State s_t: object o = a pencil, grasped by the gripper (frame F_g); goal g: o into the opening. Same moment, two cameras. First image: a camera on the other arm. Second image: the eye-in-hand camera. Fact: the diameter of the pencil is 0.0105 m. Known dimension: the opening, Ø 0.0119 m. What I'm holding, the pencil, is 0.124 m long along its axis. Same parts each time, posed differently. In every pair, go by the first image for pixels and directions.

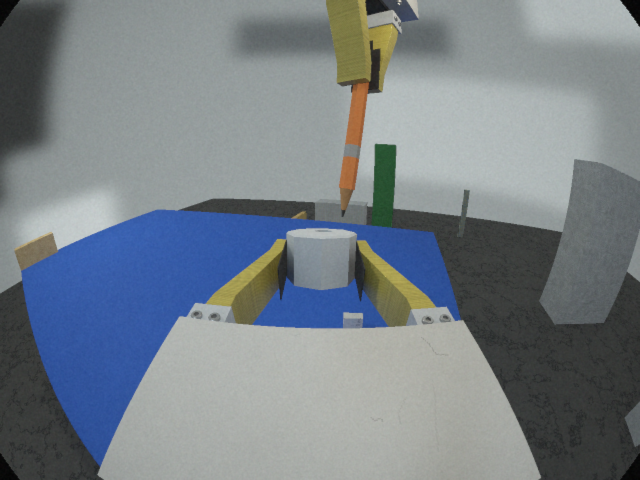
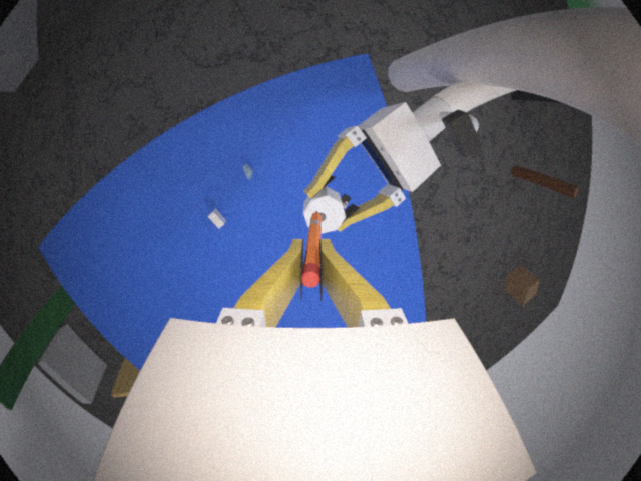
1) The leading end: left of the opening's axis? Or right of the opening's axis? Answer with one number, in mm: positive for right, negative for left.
12
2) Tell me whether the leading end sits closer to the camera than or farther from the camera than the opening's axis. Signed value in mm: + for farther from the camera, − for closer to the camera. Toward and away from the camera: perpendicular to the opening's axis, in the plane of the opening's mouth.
-3
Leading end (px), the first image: (342, 216)

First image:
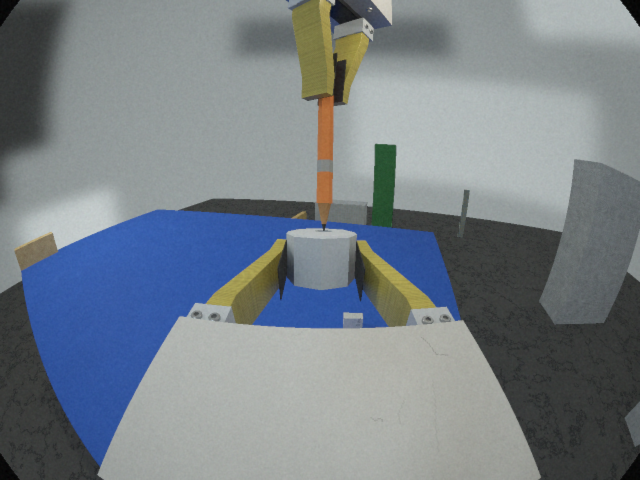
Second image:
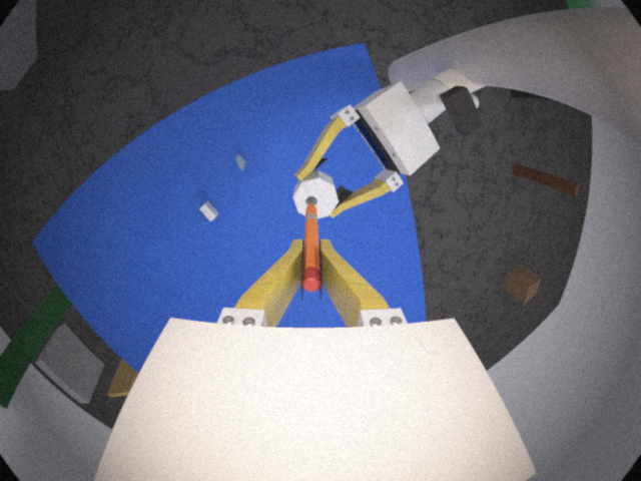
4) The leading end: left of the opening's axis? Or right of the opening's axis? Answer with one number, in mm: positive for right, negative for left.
0
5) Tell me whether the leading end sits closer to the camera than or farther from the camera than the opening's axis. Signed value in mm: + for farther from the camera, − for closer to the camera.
0
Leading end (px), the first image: (323, 230)

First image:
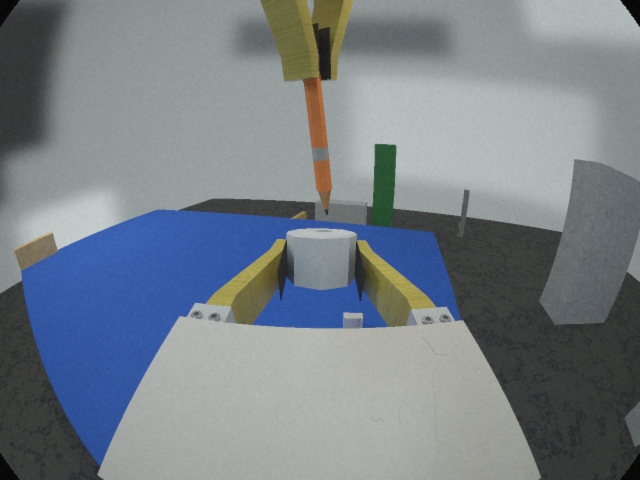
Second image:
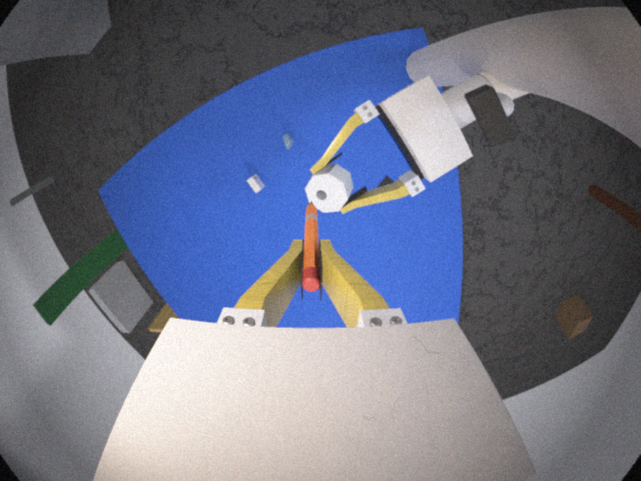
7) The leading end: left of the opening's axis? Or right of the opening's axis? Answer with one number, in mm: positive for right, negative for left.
2
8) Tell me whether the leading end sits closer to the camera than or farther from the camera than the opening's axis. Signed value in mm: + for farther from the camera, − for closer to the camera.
8
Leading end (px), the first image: (326, 215)

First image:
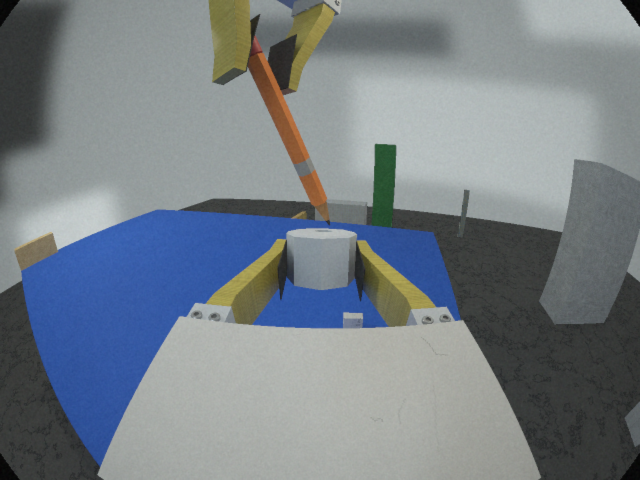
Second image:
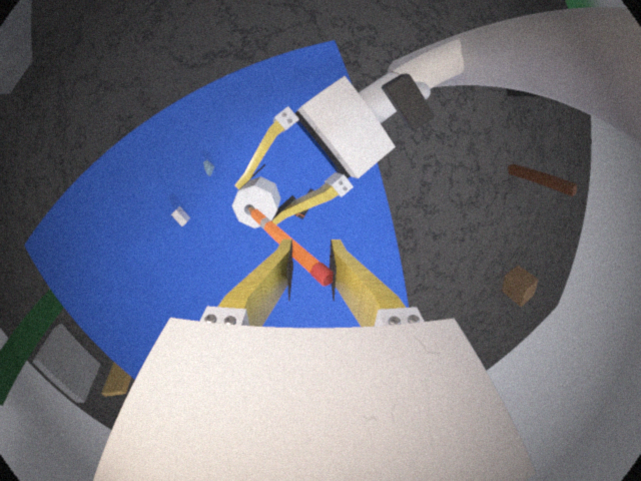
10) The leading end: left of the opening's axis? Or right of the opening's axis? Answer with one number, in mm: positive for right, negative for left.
4
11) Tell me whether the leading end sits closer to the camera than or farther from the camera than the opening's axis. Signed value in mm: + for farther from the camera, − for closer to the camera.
-3
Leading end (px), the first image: (329, 225)

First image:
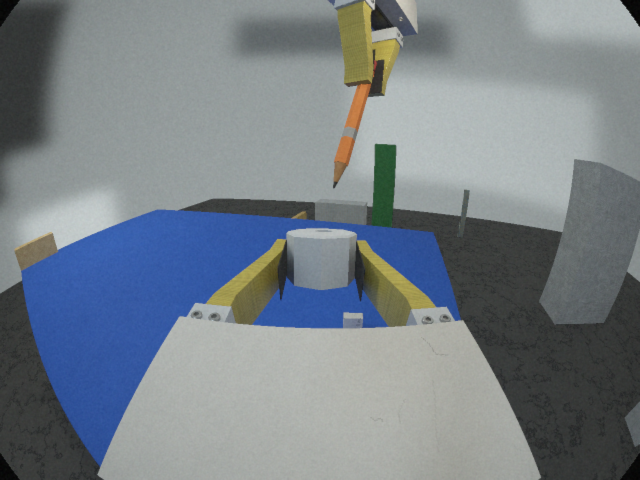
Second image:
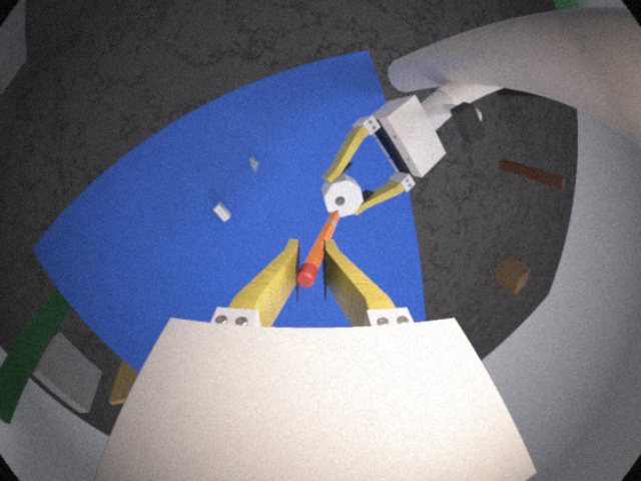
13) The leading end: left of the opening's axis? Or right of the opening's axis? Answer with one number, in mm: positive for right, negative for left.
6
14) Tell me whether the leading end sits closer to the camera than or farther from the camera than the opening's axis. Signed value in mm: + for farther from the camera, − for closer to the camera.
5
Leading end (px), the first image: (333, 188)
